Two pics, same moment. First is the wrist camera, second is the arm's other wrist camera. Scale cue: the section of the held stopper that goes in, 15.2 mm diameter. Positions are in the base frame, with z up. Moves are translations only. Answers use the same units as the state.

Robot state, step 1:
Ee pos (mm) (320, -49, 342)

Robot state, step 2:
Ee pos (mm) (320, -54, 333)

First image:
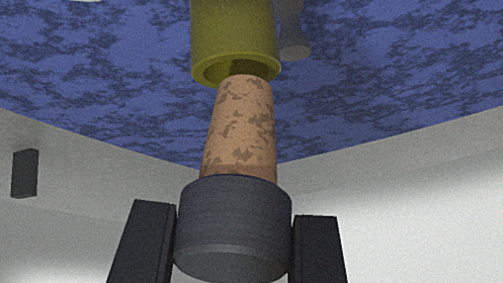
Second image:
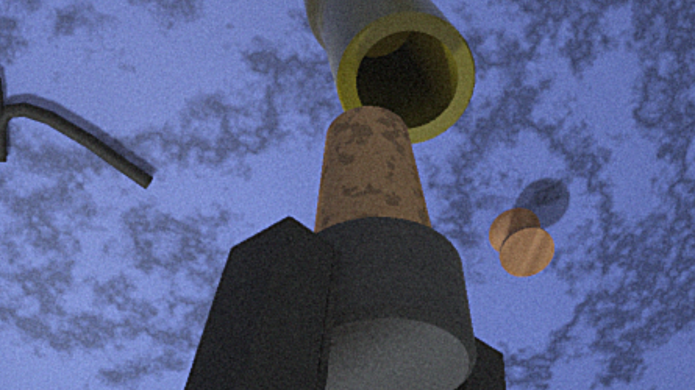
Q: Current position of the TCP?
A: (320, -54, 333)
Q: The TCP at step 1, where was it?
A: (320, -49, 342)
